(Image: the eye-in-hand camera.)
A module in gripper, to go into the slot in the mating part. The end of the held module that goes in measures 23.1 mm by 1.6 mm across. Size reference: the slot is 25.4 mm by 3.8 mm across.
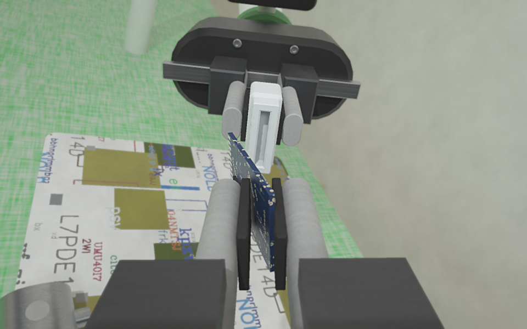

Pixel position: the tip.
(231, 162)

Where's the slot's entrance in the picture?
(262, 140)

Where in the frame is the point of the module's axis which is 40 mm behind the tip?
(263, 218)

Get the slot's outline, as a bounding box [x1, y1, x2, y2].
[254, 111, 270, 167]

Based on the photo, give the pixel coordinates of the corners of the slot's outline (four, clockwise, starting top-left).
(260, 111), (270, 112), (263, 167), (254, 166)

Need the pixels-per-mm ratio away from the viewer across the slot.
2.2

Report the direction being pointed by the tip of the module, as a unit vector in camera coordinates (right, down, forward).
[-0.27, -0.38, 0.88]

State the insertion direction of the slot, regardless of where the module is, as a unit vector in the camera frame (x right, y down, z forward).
[0.01, -0.51, 0.86]

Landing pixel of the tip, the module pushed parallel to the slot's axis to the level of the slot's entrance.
(235, 139)

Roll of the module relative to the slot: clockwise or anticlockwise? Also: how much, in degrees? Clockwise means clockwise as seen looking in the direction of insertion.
Anticlockwise, 7°

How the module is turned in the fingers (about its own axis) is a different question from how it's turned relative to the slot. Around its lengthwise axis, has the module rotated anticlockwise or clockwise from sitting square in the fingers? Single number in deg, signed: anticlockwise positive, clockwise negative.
+1

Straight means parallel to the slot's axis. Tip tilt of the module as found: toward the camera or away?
As found, the tip is tilted 9° away from the camera.

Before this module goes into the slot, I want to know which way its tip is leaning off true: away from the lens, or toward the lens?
Away from the lens
